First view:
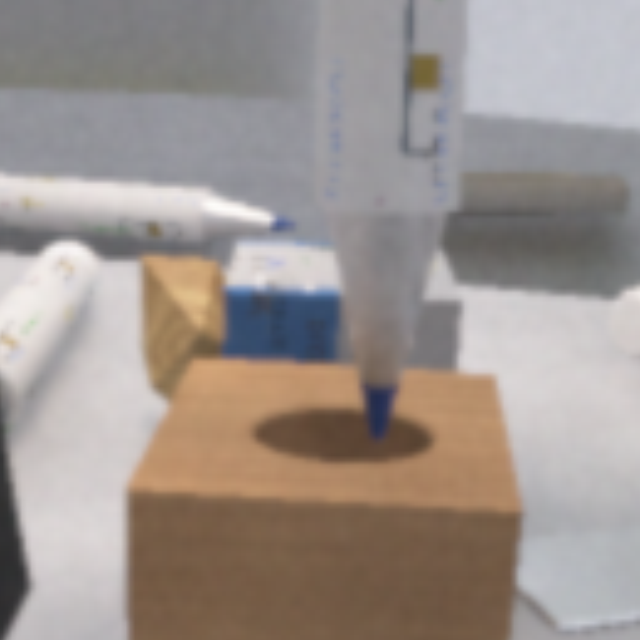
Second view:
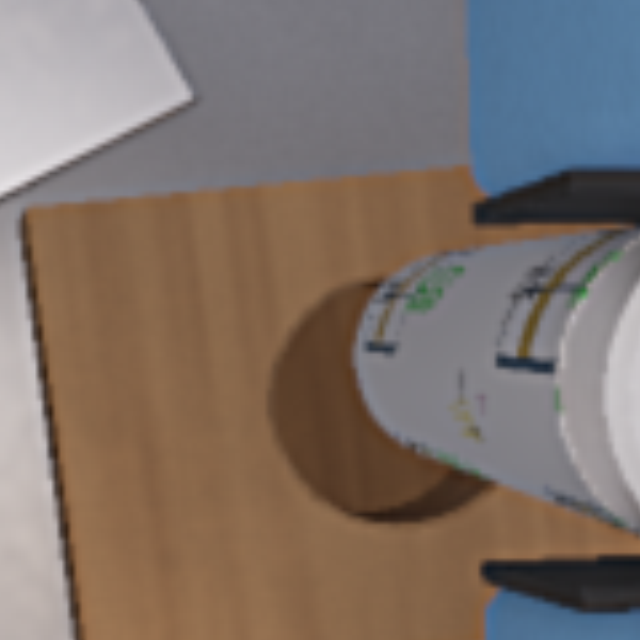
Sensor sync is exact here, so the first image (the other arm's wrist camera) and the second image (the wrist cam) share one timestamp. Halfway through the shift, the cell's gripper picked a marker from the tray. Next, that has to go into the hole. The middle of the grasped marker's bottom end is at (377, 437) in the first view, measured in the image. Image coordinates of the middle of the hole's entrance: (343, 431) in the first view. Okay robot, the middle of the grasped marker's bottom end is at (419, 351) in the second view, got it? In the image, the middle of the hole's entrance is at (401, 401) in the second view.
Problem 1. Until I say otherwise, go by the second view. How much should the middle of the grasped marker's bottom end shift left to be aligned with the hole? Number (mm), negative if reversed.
+1.8

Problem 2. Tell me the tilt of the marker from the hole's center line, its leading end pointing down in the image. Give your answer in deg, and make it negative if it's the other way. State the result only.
-1

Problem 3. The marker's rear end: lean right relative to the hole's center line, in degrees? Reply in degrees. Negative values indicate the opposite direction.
-2

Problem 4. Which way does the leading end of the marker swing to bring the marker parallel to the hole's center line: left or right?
Left

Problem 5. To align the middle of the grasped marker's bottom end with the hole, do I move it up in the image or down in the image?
Down

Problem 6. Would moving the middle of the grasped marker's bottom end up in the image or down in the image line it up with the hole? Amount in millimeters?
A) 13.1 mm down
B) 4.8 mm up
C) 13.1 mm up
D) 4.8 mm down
D

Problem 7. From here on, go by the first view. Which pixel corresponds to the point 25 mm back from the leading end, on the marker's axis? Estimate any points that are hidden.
(385, 247)

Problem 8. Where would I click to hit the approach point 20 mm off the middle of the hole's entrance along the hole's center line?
(350, 282)

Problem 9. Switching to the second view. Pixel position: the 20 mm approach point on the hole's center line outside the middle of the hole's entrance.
(433, 403)

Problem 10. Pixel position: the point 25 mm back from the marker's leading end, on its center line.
(454, 355)

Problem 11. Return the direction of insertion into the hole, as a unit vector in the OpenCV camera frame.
[-0.36, -0.02, 0.93]

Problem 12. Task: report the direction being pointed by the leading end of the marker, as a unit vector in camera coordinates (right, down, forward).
[-0.33, -0.04, 0.94]

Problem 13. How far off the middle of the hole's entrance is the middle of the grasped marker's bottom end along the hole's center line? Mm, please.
0.2 mm

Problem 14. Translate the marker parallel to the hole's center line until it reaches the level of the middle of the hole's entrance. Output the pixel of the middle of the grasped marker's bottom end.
(419, 351)

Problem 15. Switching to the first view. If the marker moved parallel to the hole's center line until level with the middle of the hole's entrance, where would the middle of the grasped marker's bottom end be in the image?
(377, 438)
